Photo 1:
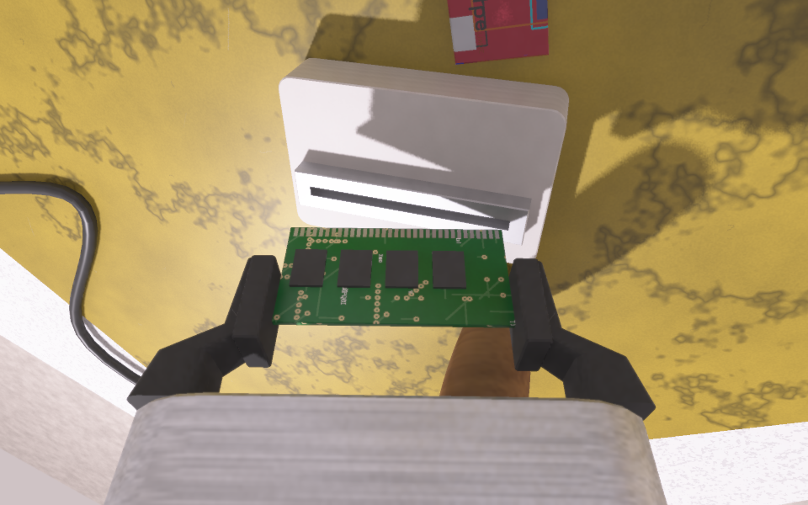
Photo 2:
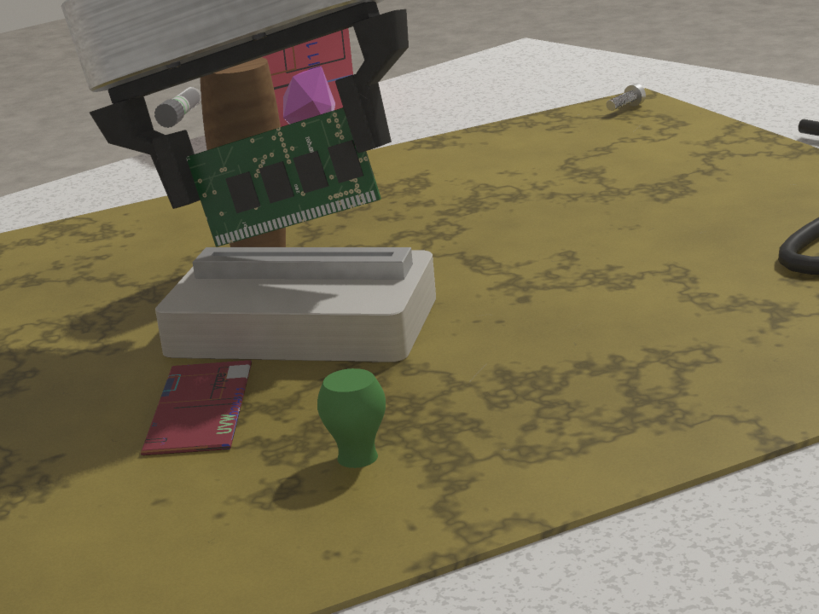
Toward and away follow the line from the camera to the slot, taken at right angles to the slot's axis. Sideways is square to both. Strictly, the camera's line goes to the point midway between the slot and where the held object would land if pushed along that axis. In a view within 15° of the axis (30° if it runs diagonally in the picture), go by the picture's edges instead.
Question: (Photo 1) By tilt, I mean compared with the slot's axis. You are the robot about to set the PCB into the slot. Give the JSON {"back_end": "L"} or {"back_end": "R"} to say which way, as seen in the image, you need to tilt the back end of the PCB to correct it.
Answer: {"back_end": "L"}
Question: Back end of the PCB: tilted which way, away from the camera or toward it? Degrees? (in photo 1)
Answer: Away from the camera, 5°
